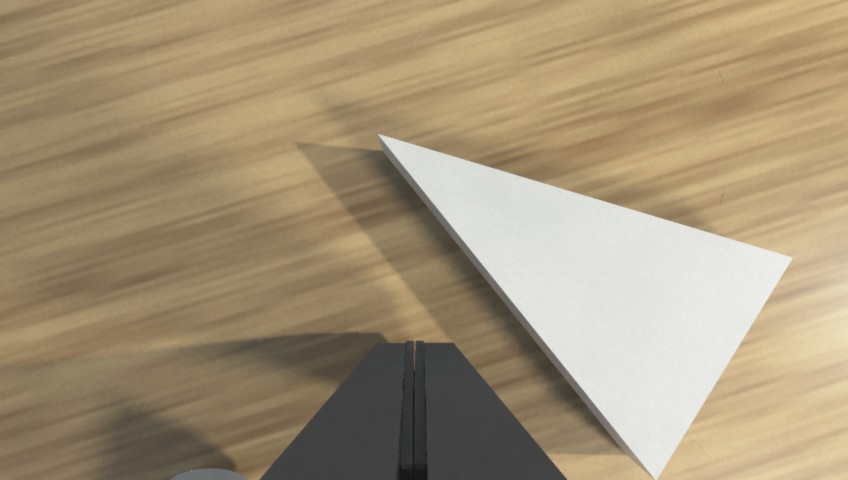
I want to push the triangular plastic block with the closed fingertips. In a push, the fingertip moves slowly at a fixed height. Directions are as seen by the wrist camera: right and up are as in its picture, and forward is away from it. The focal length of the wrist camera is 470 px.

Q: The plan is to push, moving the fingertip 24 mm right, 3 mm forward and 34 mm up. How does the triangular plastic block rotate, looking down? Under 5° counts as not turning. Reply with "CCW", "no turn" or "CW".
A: CW

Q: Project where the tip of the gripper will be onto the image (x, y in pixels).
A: [523, 221]

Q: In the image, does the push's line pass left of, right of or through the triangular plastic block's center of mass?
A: Left of it

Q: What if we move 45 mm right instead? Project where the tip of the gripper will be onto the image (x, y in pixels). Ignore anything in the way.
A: [621, 375]
